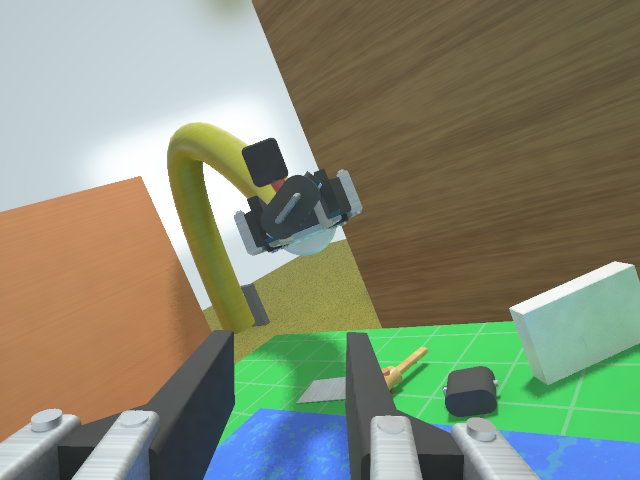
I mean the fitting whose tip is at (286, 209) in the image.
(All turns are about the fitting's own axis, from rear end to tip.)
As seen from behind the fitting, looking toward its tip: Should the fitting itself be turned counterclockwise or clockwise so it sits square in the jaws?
counterclockwise

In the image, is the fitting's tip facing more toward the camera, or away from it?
toward

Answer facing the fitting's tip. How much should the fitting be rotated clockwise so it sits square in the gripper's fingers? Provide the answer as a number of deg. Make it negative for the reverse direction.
+31

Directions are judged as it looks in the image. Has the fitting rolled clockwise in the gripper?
no

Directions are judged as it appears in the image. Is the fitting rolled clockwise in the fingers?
no
